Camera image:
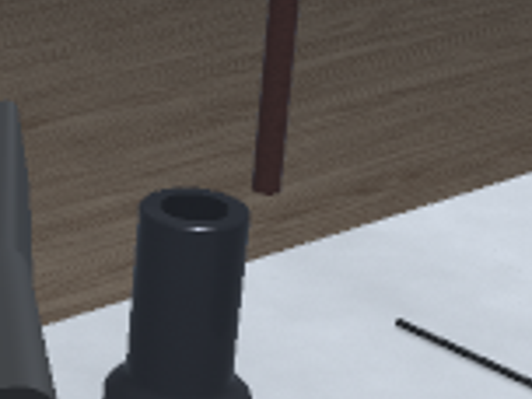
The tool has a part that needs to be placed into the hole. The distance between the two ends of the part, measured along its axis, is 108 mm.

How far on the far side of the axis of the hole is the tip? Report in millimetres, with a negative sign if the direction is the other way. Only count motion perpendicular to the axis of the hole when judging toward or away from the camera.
-14
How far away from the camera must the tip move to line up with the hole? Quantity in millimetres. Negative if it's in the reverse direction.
14
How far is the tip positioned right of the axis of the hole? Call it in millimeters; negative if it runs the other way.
11
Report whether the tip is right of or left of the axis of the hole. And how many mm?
11 mm right
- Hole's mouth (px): [194, 207]
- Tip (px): [266, 189]
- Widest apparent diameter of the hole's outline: 72 px
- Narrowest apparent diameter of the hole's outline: 27 px
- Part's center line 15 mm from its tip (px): [274, 98]
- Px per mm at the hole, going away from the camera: 2.3
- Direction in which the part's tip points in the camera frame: [0.00, 0.91, 0.42]
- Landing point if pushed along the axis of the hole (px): [259, 247]
